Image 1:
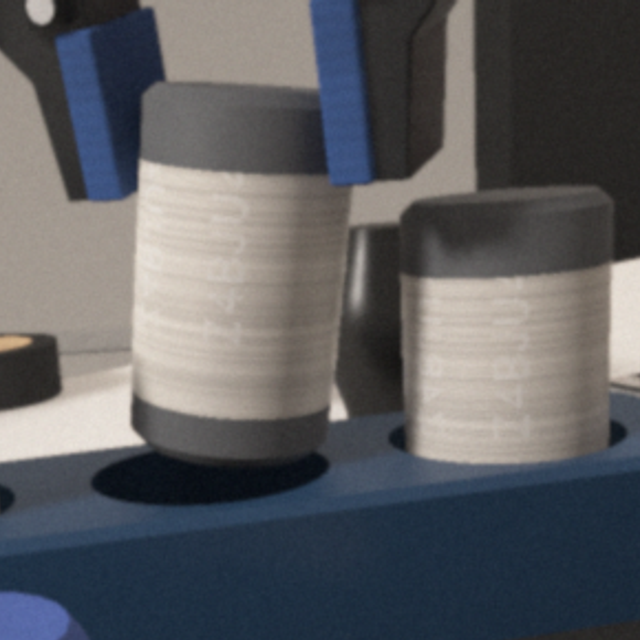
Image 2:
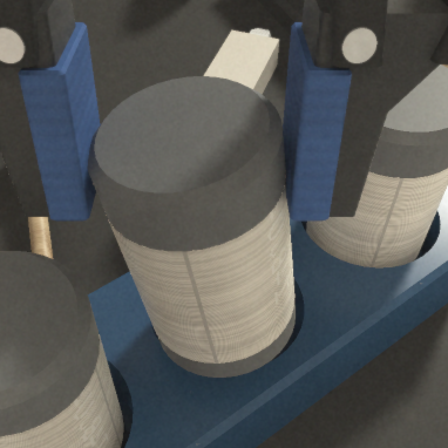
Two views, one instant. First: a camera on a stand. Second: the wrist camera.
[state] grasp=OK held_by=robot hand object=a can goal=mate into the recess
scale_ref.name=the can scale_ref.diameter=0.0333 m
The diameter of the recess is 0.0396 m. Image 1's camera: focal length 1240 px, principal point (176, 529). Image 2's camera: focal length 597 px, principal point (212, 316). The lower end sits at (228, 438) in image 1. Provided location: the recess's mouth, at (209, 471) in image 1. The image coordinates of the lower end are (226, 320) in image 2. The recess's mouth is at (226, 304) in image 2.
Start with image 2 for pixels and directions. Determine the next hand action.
Tilt the can's upper end 9 deg right, pivoting on its lower end. Shift the can 7.6 mm to the far side. Then push it straight in.
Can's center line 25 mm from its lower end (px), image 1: (238, 290)
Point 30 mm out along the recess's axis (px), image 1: (194, 287)
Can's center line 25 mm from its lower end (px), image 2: (210, 253)
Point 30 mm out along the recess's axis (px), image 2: (228, 220)
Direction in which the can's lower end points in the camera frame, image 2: [0.15, 0.57, 0.81]
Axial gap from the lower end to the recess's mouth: 3.6 mm
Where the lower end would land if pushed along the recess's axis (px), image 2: (225, 329)
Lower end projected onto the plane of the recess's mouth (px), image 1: (229, 459)
